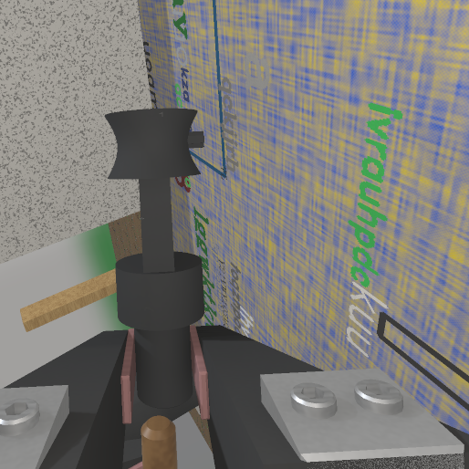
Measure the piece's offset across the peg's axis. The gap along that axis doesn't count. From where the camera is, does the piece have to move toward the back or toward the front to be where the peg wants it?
back
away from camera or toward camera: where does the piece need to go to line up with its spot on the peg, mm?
away from camera, 4.8 mm
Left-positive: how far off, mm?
-2.4 mm
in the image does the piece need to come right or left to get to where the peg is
left
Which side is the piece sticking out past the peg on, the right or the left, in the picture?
right
